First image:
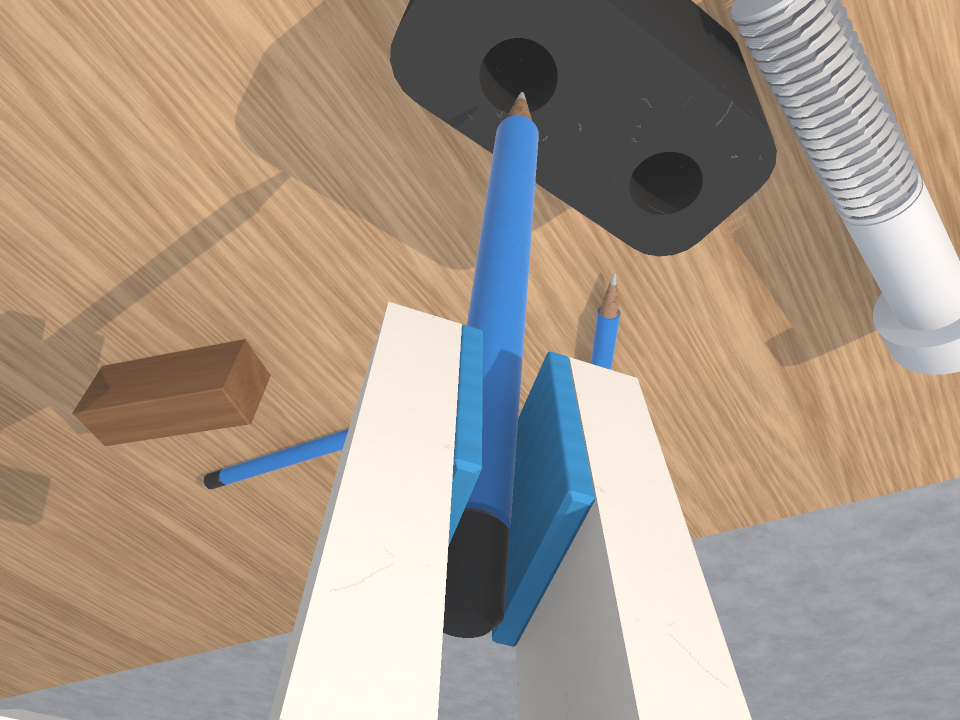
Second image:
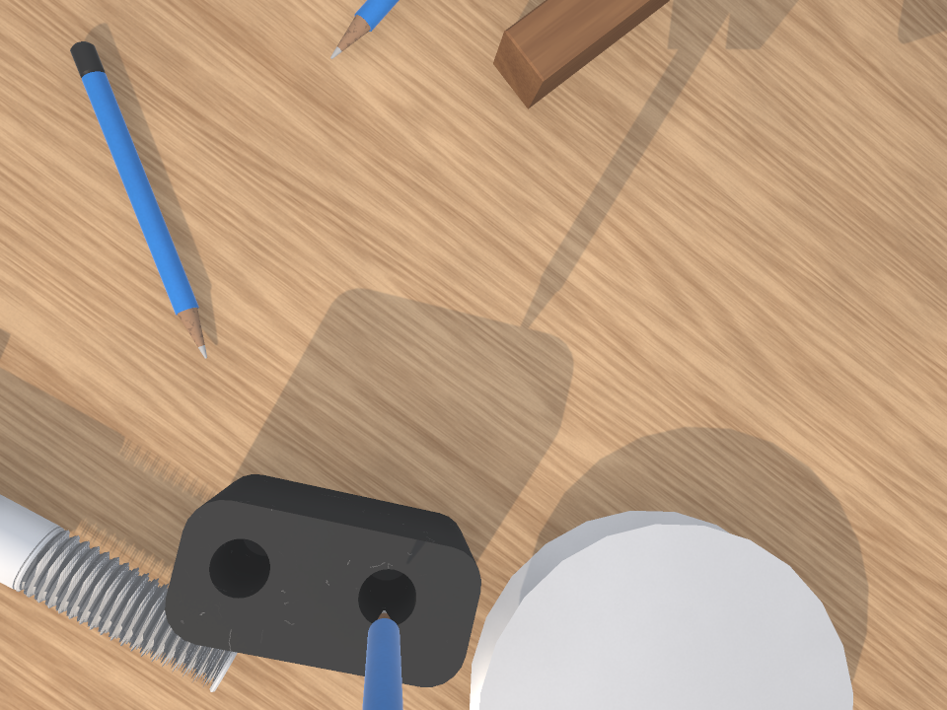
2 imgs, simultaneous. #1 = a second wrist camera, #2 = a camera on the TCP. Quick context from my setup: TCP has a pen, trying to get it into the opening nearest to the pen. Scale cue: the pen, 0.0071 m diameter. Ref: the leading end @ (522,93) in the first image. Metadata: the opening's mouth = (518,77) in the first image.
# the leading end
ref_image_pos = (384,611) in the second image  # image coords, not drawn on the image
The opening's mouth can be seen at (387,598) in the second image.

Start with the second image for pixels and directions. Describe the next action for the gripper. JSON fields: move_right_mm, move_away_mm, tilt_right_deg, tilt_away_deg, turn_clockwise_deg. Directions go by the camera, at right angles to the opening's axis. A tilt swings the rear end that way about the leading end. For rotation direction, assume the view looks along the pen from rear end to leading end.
{"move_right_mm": 0.8, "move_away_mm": -0.9, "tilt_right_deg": 0, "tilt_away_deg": 0, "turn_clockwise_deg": 0}
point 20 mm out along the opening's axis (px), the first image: (511,128)
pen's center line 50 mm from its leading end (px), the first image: (503,261)
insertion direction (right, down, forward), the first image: [0.09, -0.70, 0.71]
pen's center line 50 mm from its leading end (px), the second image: (382,702)
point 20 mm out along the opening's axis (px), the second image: (387,624)
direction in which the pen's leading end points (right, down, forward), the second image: [-0.11, 0.02, 0.99]
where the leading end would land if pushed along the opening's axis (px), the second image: (384,601)
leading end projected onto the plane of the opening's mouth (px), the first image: (524,75)
